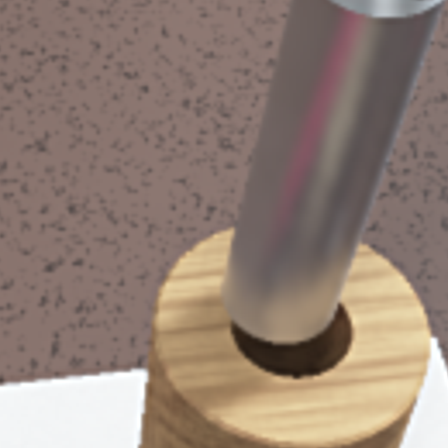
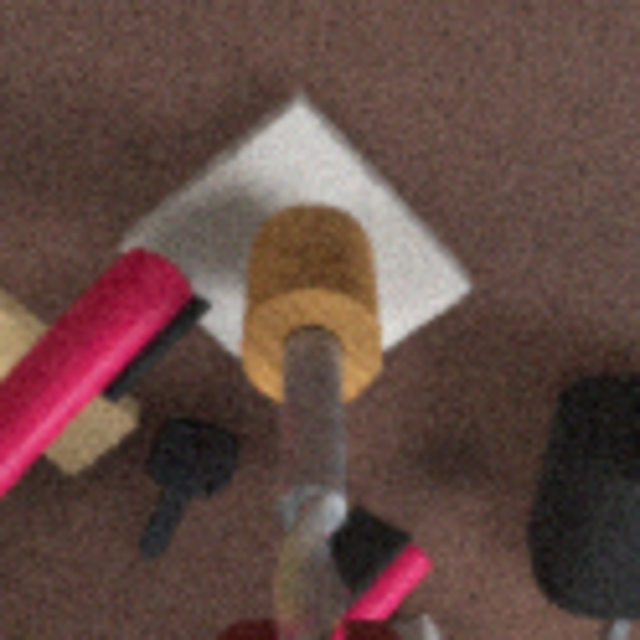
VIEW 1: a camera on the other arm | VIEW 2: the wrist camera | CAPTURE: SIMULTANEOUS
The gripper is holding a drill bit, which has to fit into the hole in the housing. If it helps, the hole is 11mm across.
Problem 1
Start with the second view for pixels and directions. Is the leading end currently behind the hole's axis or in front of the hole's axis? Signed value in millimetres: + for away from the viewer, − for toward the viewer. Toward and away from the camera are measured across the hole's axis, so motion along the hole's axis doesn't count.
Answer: -1.9

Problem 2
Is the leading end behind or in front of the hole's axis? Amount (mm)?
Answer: 1.9 mm in front

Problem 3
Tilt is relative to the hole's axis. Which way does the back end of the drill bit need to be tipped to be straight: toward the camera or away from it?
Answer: The back end needs to be tipped toward the camera.
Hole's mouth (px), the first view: x=291, y=327
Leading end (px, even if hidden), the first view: x=276, y=300
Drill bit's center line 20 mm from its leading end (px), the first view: x=318, y=160
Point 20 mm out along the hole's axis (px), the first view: x=324, y=185
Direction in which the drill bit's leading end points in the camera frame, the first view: [-0.02, 0.59, 0.81]
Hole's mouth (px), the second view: x=311, y=351
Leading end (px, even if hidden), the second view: x=312, y=350
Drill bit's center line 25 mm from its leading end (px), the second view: x=311, y=441
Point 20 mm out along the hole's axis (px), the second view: x=311, y=416
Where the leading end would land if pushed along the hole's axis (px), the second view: x=312, y=342
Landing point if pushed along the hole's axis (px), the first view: x=273, y=317
